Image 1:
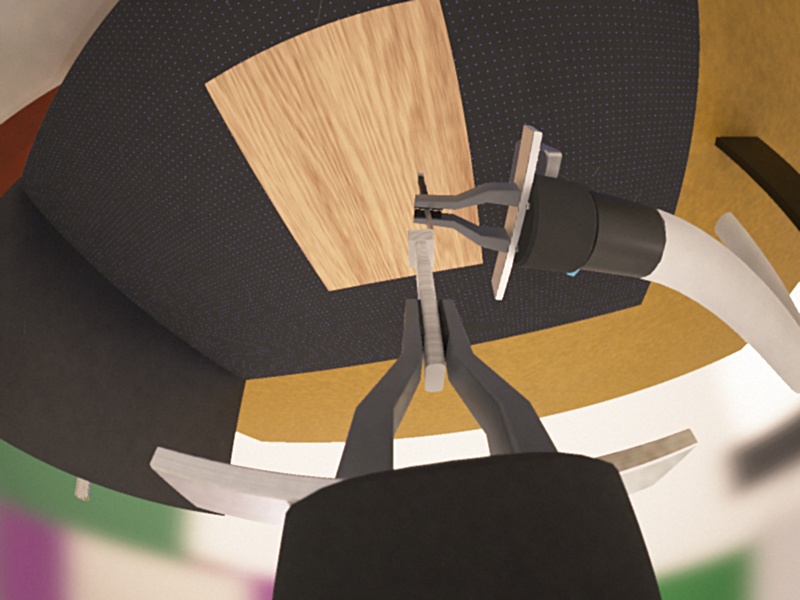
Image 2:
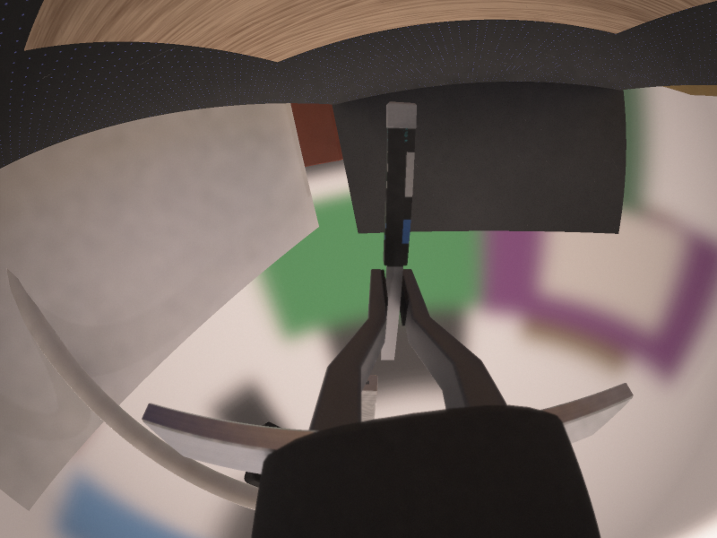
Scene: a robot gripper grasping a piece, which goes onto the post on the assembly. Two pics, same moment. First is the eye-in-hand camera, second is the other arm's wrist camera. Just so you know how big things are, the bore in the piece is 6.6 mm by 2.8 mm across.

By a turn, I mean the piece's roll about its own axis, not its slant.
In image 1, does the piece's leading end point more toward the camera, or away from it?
Away
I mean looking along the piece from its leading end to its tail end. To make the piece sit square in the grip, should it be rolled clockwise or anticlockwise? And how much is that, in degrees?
Anticlockwise, 4°
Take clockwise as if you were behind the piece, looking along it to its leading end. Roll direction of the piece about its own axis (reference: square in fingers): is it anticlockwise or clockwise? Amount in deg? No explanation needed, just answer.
Anticlockwise, 4°
